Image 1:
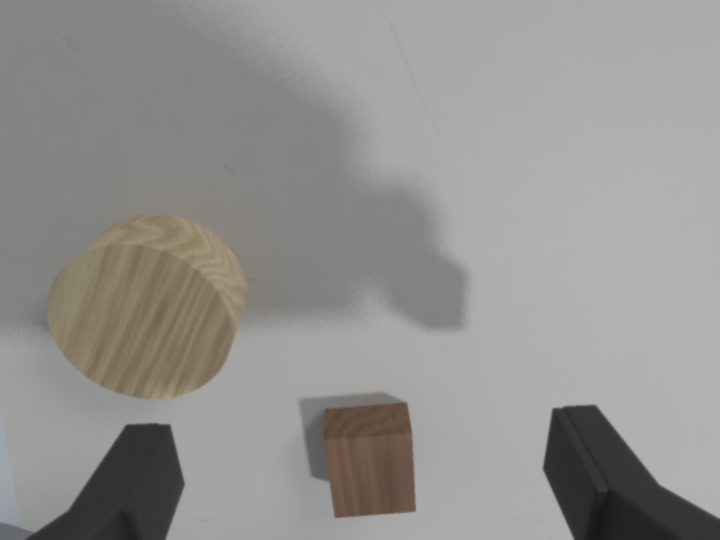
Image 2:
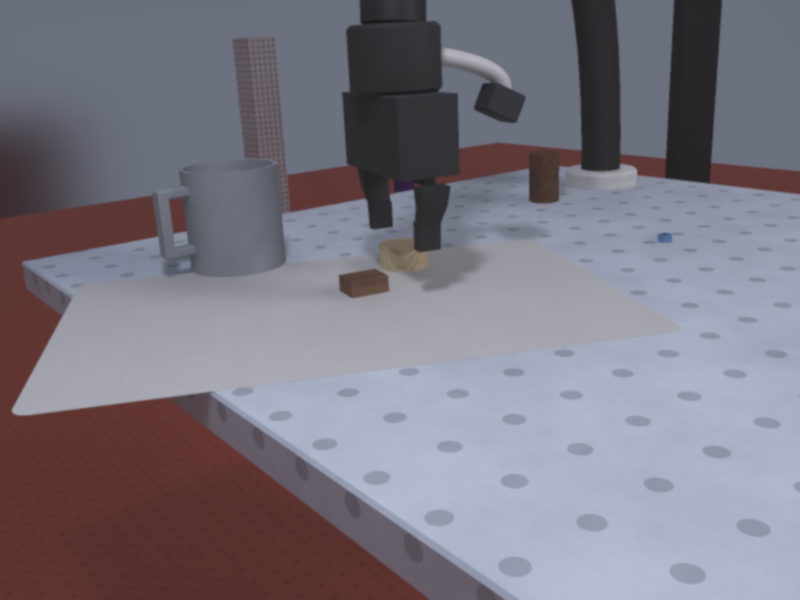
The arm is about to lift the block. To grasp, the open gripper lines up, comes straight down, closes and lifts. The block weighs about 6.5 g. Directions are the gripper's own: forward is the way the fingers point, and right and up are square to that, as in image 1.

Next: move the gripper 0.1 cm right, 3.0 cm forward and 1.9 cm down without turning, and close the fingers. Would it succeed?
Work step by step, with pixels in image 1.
Open fingertips: (224, 426) and (505, 414)
Their height above the table: 0.8 cm
Way in: clear.
The fingers overlap it by 0.5 cm from their tips.
Width at the pads: 2.5 cm
Once gripped, the pads press on it head-on.
Weight: about 6.5 g
Center of mass: (370, 460), 1.3 cm horizontally from the middle of where it's gripped
The pads can hold that.
Answer: Yes.

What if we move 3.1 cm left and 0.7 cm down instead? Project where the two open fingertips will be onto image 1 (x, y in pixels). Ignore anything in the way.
(48, 482) and (408, 466)

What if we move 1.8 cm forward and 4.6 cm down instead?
(226, 525) and (505, 513)

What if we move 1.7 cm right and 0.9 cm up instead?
(249, 417) and (629, 401)

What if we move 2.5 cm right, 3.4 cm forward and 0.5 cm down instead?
(303, 375) and (587, 363)

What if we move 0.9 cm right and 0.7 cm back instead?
(211, 478) and (600, 461)
